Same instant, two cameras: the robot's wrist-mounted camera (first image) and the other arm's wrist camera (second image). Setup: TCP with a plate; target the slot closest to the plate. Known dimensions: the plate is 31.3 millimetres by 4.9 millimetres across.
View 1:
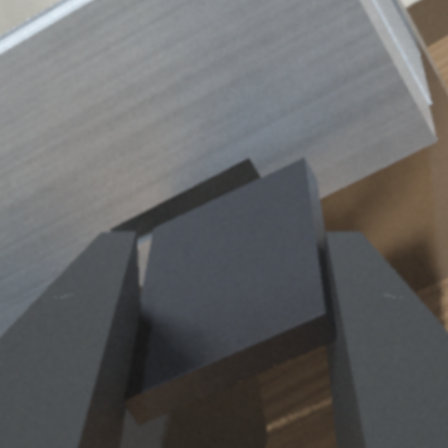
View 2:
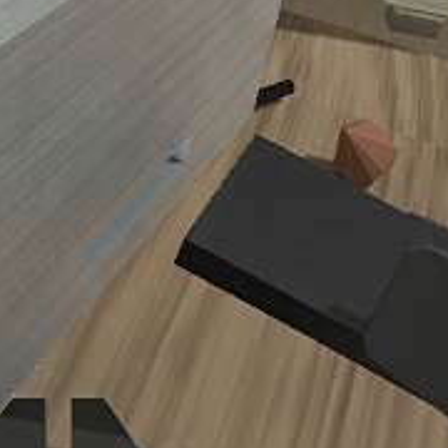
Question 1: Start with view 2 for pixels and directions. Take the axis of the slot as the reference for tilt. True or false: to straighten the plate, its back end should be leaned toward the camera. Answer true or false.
true

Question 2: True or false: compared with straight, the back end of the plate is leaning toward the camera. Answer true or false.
false

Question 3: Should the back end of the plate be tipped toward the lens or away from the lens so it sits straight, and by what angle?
Toward the lens, 6.8°

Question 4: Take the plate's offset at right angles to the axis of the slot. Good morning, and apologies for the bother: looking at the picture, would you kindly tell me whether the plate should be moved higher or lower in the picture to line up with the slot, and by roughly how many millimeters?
Lower, by 6 mm

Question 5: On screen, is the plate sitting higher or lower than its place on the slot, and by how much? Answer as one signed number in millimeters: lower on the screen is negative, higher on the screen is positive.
+6 mm

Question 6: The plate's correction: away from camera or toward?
Toward the camera.

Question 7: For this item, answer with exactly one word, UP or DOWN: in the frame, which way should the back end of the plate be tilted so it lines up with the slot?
UP
